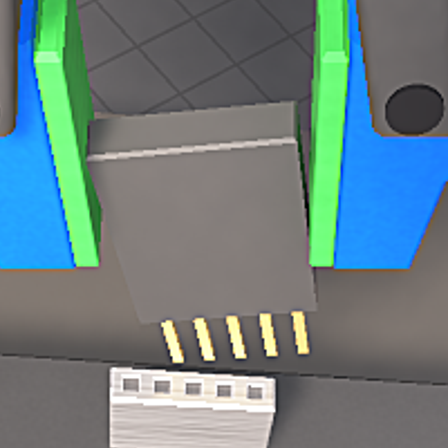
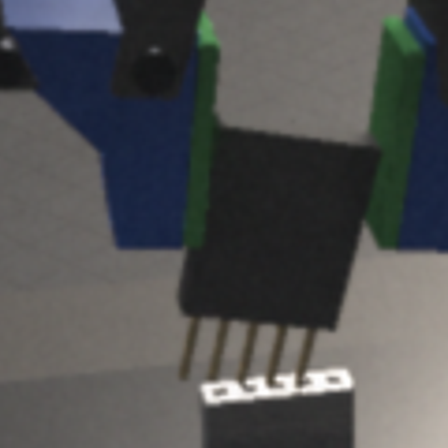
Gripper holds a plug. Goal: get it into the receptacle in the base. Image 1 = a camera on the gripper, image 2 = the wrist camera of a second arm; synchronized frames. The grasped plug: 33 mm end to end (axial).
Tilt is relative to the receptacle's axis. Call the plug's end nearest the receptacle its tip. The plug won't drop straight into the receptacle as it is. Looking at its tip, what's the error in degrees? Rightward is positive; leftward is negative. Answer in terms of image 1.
+13°

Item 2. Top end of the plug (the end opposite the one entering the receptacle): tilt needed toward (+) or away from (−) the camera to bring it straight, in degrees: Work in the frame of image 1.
-2°

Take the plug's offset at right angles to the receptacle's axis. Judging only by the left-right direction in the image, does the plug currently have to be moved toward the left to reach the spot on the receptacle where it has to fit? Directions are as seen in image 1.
Yes

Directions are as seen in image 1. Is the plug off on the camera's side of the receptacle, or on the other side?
the other side

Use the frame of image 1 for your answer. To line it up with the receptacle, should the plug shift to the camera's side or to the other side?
the camera's side

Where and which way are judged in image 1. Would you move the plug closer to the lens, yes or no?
Yes
